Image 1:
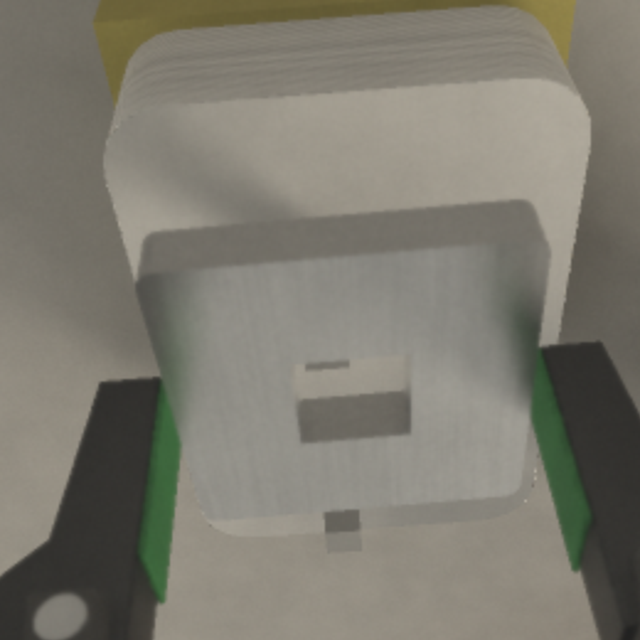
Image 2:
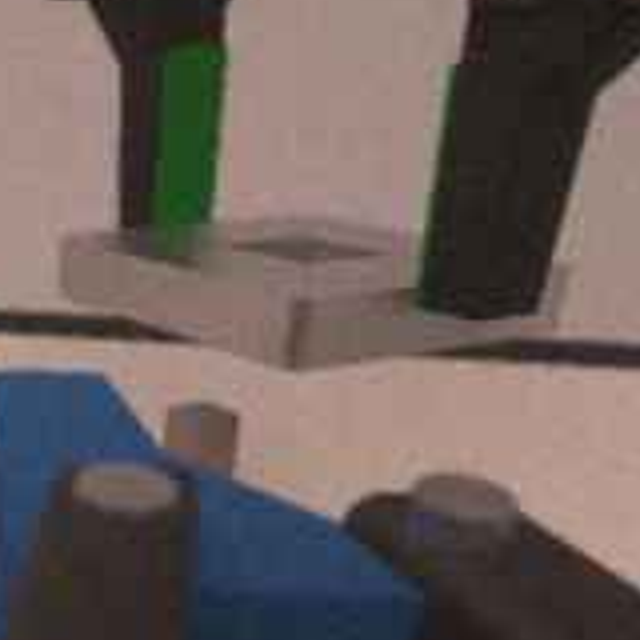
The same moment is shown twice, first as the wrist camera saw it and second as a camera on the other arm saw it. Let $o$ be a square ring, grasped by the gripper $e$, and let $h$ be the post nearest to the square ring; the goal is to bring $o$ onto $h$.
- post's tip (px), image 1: (326, 353)
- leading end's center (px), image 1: (349, 357)
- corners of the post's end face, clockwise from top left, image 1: (301, 338), (347, 335), (349, 367), (305, 371)
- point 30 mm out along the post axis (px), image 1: (336, 530)
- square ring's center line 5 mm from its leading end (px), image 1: (351, 386)
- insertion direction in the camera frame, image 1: [-0.05, -0.71, 0.70]
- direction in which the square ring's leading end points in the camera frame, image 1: [-0.06, -0.71, 0.70]
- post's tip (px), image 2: (203, 410)
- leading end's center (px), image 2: (296, 312)
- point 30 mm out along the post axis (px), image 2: (229, 156)
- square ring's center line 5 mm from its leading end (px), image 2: (302, 270)
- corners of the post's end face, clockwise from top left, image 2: (166, 407), (206, 401), (240, 414), (200, 420)
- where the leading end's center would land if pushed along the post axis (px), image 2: (284, 406)
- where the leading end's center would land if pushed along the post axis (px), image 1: (344, 295)

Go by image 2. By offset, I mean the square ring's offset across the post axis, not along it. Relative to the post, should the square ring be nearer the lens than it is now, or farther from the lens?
Nearer

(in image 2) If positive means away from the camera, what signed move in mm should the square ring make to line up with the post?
-4.8 mm

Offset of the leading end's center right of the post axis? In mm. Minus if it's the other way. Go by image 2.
9.6

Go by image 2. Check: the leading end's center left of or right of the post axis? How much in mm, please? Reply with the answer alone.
9.6 mm right

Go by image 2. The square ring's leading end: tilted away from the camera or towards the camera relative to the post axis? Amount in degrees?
0°

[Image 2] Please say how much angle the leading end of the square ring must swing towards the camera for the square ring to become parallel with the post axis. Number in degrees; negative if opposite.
0
